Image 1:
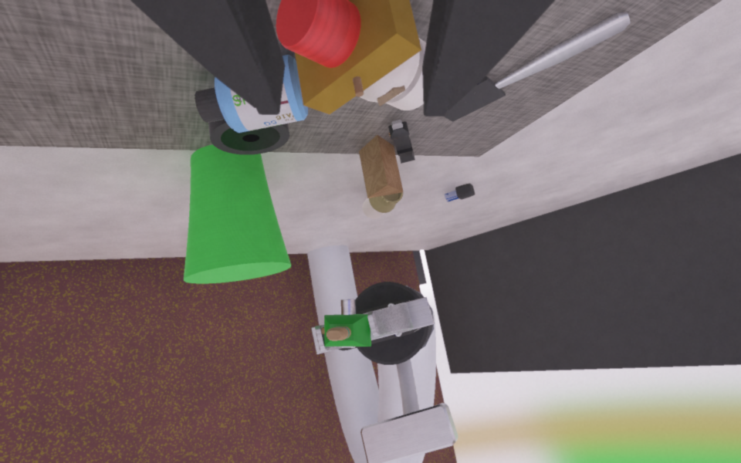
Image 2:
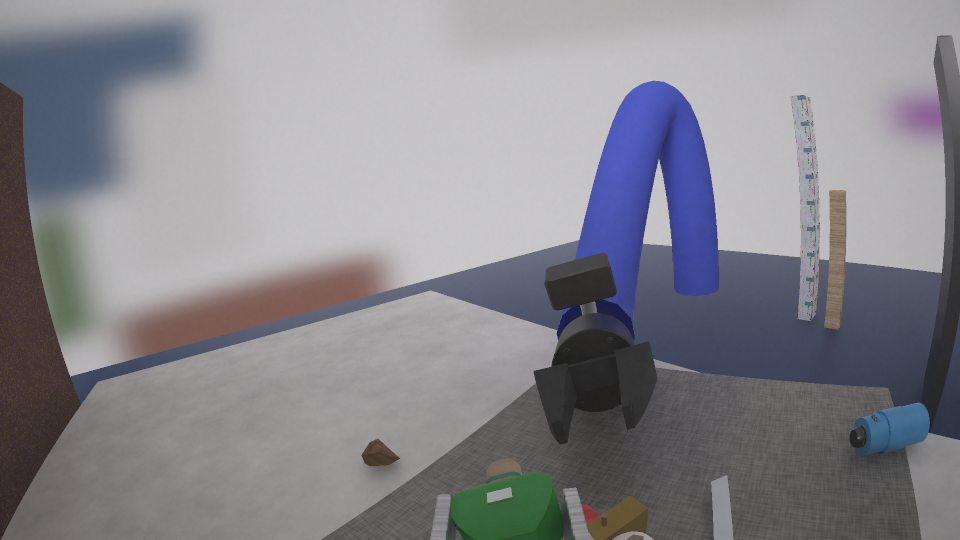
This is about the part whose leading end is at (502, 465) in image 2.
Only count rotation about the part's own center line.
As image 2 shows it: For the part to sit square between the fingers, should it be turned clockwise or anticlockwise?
clockwise
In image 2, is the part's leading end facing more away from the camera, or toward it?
away
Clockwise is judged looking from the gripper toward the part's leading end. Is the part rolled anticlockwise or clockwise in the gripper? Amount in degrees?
anticlockwise, 13 degrees
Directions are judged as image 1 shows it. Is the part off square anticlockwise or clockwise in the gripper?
clockwise
